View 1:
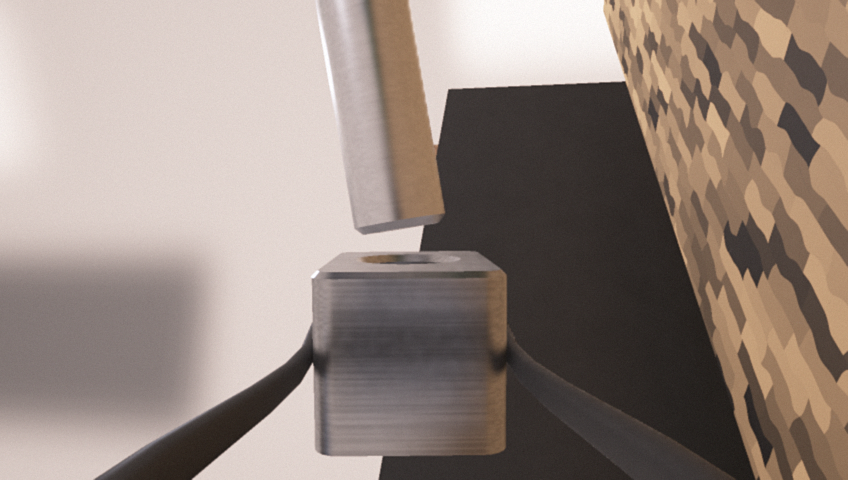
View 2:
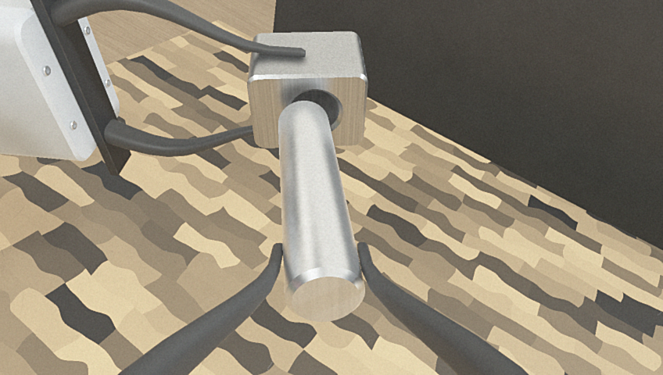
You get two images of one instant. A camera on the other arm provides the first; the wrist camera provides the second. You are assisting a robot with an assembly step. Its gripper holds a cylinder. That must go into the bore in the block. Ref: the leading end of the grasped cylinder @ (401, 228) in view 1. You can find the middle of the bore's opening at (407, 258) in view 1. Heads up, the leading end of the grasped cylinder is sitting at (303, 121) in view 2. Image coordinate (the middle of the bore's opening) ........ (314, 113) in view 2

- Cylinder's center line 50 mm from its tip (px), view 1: (369, 41)
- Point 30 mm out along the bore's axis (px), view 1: (406, 148)
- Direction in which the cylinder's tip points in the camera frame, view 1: [0.17, 0.99, 0.01]
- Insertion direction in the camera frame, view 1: [0.01, 1.00, 0.07]
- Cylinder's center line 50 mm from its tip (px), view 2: (310, 181)
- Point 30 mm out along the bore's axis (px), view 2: (316, 153)
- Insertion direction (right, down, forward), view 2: [-0.04, -0.72, 0.69]
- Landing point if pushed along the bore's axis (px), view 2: (303, 111)
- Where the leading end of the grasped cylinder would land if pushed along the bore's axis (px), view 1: (401, 260)

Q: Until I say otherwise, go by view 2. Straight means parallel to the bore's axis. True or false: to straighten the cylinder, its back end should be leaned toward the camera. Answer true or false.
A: false

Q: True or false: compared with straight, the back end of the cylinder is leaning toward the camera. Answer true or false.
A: true

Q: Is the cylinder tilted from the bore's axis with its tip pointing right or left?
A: Left

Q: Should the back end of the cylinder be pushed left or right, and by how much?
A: Left, 3°

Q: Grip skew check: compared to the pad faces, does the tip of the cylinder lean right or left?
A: Left

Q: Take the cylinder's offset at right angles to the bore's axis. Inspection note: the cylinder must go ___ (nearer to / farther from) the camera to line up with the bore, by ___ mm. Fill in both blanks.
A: Farther from, 2 mm

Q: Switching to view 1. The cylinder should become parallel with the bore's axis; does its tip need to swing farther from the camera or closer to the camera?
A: Farther

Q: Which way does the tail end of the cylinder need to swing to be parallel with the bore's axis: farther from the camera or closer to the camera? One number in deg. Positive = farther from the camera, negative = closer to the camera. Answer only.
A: -3

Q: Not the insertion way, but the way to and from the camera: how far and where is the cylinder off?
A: 6 mm too close to the camera
